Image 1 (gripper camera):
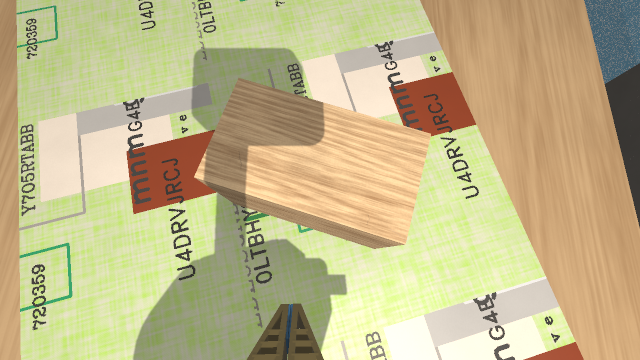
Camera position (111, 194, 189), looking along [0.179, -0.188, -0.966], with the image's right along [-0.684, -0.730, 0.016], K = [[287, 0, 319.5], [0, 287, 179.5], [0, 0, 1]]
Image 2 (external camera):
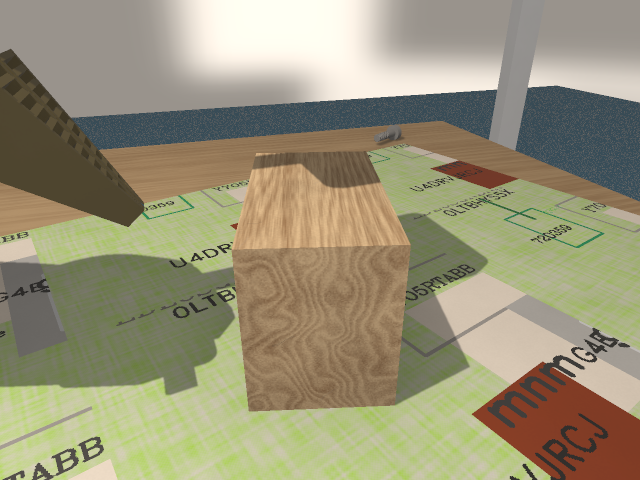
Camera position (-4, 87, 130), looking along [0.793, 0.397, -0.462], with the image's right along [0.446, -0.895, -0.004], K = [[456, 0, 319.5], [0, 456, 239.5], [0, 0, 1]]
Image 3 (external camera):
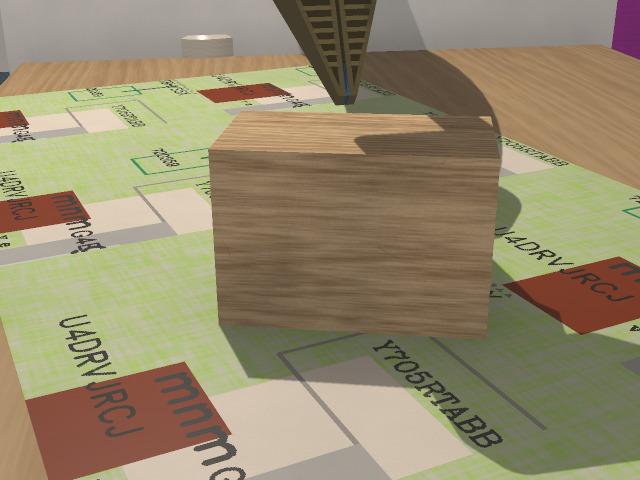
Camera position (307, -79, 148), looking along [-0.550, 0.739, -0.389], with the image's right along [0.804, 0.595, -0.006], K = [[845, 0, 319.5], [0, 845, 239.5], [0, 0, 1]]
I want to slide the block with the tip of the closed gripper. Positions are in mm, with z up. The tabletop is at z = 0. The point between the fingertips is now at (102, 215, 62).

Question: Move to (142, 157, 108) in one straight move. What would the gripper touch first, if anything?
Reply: Nothing

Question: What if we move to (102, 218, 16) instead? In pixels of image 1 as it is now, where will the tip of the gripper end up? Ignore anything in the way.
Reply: (294, 299)

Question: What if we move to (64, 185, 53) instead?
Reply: (404, 325)

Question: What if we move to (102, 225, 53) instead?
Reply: (275, 324)

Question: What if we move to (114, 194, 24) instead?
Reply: (310, 252)
